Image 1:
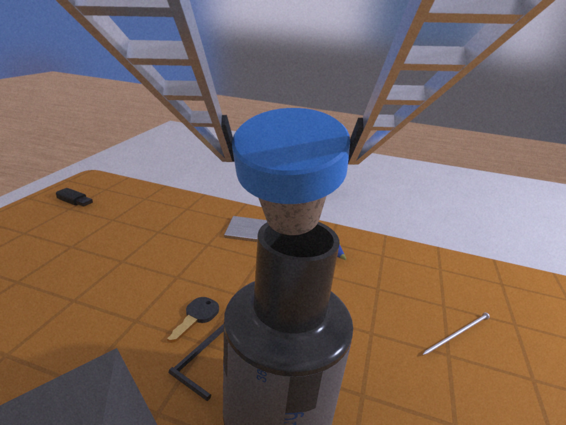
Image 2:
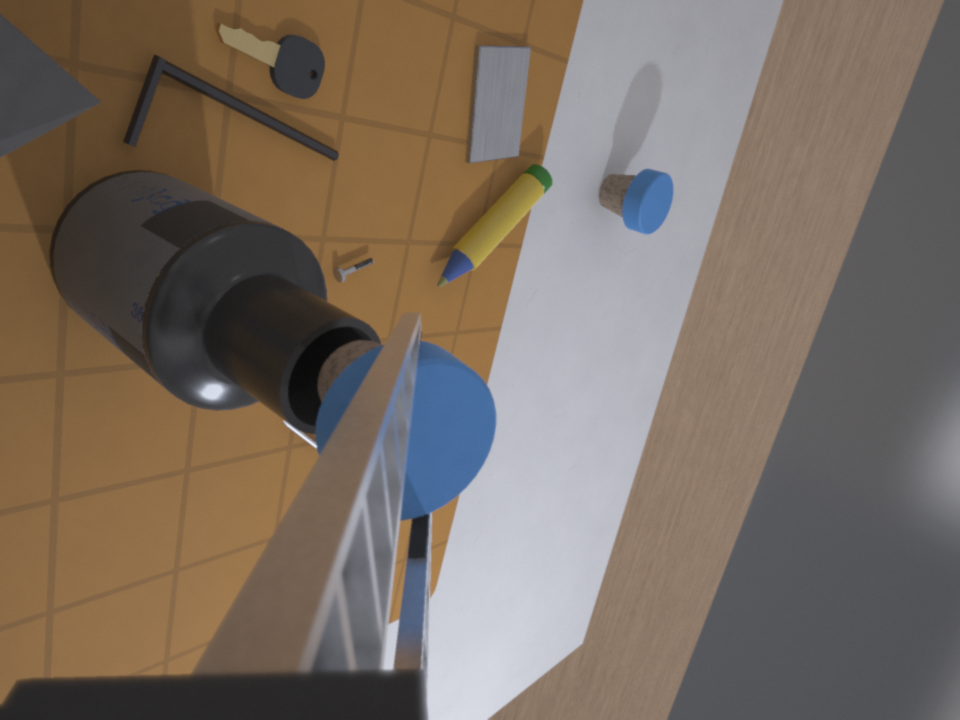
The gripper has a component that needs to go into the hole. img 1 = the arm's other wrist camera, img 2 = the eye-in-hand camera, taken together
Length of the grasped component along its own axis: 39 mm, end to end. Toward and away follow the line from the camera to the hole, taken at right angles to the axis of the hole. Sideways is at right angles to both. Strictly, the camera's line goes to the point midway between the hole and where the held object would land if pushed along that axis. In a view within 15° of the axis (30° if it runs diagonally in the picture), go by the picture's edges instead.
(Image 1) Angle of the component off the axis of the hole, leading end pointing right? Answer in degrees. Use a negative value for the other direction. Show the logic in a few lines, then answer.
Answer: Leading end at [292, 215]
30 mm back along its center line: [291, 156]
If it were straight, that would be at [300, 146]
The difference has a component of 7.5 px left
At about 2.67 px/mm, that's 7.5 / 2.67 = 2.8 mm
Its rear end leans asin(2.8 / 30) = 5° that way, so its leading end points right
So: 5

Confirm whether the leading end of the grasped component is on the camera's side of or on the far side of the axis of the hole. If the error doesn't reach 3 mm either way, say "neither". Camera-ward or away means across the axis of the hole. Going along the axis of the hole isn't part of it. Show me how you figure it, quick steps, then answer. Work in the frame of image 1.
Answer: Image 1: leading end at [292, 215], hole at [298, 236]
Image 2: leading end at [358, 379], hole at [334, 377]
Let g be the gap along the axis, d the offset away from image 1's camera, and s the offset to the right in image 1
s ≈ -3.5 mm
In image 1 it looks 8.7 mm out along the axis: 0.85 g + 0.53 d + 0.01 s = 8.7
In image 2 it looks -2.9 mm across the axis (down is positive): -0.7 d + 0.71 s = -2.9
Solving: g = 9.9 mm, d = 0.6 mm
So: neither

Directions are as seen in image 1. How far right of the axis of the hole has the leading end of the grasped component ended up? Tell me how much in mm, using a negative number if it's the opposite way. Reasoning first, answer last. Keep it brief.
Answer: Leading end at [292, 215], hole at [298, 236]
Gap along the axis ≈ 9.9 mm
Pushed straight in, it lands at [290, 235]
Its miss has a component of 8.1 px left
Scale that way ≈ 2.31 px/mm
Offset = 8.1 / 2.31 = 3.5 mm
So: -3.5

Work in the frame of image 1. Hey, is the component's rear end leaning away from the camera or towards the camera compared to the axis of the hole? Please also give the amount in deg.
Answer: towards, 16°
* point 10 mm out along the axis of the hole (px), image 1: [301, 216]
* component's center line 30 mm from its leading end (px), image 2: [405, 427]
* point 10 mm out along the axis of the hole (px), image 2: [356, 391]
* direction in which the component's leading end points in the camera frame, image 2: [-0.51, -0.36, 0.78]
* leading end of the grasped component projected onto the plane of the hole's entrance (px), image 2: [335, 365]
